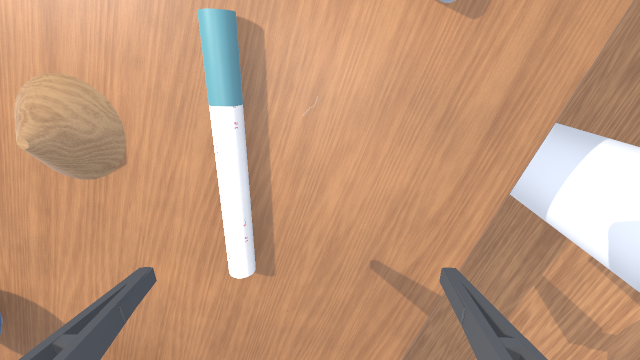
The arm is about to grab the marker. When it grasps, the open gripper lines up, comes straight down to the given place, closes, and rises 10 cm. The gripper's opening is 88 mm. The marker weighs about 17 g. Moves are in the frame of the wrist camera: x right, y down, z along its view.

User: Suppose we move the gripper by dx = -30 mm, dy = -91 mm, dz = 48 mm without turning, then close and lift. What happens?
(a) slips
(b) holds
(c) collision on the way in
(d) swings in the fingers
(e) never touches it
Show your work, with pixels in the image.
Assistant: Open fingertips: (146, 49) and (333, 45)
Their height above the table: 5 mm
Way in: clear.
The fingers overlap it by 12 mm from their tips.
Width at the pads: 16 mm
Once gripped, the pads press on it about 5° from head-on.
Weight: about 17 g
Center of mass: (231, 161), 55 mm horizontally from the middle of where it's gripped
The pads can hold that.
Answer: b
